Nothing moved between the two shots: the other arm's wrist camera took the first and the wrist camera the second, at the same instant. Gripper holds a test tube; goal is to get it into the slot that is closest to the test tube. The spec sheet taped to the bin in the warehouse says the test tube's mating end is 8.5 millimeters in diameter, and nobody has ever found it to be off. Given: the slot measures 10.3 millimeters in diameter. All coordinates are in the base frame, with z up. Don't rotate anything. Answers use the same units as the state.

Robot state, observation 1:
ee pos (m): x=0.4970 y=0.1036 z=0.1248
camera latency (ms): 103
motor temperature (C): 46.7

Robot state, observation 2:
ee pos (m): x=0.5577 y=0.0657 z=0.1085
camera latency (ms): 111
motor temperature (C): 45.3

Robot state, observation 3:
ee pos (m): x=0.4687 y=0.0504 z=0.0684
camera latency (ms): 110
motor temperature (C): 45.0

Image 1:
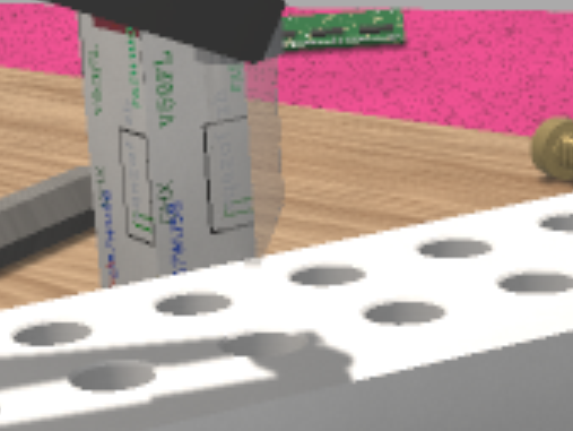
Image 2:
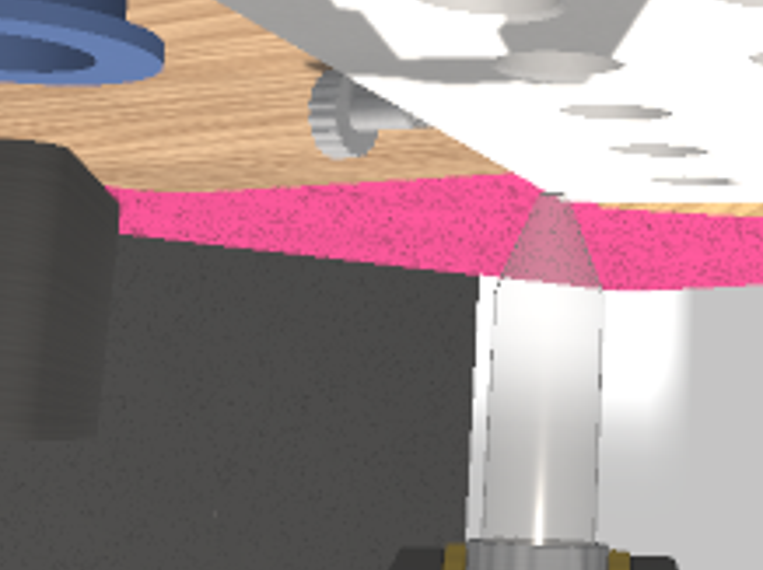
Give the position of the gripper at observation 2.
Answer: x=0.5577 y=0.0657 z=0.1085
